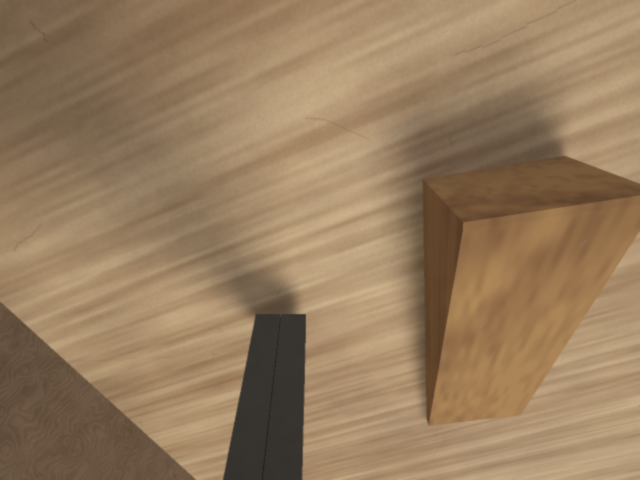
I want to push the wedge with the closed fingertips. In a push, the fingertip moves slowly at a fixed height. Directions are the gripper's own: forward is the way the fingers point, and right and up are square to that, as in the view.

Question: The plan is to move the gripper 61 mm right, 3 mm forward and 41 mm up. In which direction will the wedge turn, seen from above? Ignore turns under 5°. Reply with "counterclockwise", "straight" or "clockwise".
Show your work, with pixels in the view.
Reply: The push goes from [281, 325] to [483, 221].
In the view, it goes mostly right.
The center of mass is at [497, 302]. Projected to the push's height, it's at [490, 294].
The push's line passes above the center of mass.
Pushing right, above the center of mass, turns it clockwise.
Answer: clockwise
